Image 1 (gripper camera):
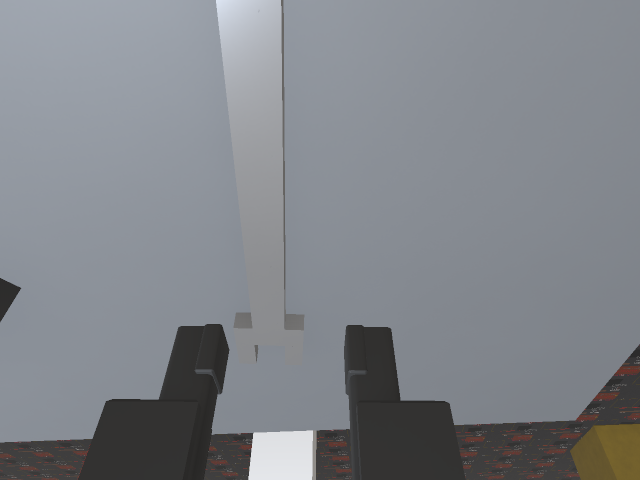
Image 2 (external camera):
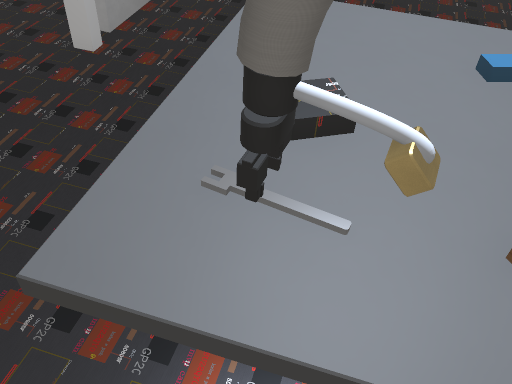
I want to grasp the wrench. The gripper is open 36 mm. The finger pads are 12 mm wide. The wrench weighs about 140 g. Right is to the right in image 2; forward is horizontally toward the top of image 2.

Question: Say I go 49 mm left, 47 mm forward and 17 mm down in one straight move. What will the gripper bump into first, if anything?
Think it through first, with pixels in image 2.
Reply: Path of the gripper's tip: (263, 180) to (215, 160)
Height above the table: 34 mm to 17 mm
Nothing is in the way.
Answer: Nothing
